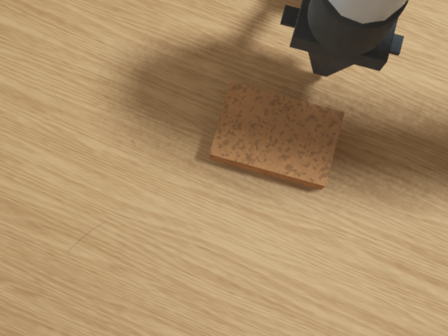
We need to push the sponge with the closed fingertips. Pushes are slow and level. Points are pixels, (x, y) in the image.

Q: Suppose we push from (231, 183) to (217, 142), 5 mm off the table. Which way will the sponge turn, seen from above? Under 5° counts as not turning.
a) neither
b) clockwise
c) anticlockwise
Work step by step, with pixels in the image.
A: In the image, it goes mostly up.
The center of mass is at (276, 136).
The push's line passes left of the center of mass.
Pushing up, left of the center of mass, turns it clockwise.
Answer: b
